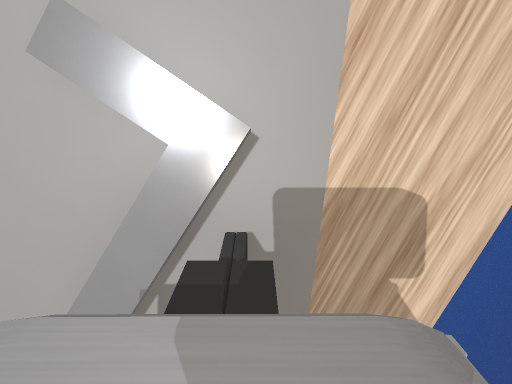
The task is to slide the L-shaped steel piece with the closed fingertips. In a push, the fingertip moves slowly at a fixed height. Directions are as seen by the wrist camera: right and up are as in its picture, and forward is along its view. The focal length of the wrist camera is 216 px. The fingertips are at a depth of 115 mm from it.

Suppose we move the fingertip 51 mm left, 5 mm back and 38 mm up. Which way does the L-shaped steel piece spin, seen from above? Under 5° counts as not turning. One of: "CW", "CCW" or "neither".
neither

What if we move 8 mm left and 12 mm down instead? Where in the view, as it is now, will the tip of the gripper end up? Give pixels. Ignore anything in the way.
[221, 267]

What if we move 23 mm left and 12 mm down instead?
[193, 268]

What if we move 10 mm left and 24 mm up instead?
[218, 200]
